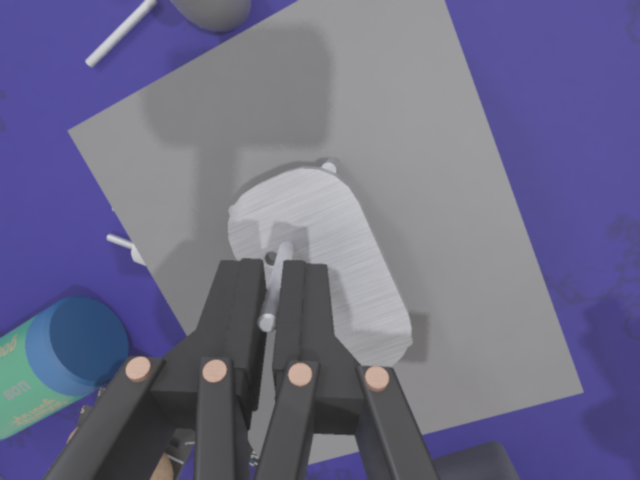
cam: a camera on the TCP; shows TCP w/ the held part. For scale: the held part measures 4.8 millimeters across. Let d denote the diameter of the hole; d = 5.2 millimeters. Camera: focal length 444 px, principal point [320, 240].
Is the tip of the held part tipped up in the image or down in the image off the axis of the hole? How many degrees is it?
up, 1 deg
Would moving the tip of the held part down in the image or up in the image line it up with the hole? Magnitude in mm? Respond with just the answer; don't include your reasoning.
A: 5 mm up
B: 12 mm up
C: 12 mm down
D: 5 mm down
D
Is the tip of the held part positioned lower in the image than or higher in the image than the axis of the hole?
higher
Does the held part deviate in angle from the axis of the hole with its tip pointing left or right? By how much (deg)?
left, 7 deg
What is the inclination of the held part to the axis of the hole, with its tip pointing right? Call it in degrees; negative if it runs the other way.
-7
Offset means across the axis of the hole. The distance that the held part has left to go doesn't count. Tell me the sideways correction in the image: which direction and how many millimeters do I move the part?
Left, 5 mm
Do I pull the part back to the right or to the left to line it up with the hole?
left
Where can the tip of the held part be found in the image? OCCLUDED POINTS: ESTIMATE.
[286, 247]
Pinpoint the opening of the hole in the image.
[271, 259]
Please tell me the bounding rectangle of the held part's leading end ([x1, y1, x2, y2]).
[281, 242, 292, 252]
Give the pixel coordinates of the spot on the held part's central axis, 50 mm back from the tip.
[268, 322]
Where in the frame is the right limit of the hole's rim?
[279, 259]
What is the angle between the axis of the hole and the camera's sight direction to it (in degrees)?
25 deg
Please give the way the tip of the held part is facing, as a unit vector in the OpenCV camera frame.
[0.01, -0.33, 0.95]
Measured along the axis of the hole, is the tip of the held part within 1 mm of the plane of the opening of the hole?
yes
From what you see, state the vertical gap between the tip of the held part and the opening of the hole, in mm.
0 mm
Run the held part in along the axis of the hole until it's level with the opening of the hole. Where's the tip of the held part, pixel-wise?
[287, 247]
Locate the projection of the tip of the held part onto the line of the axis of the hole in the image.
[271, 259]
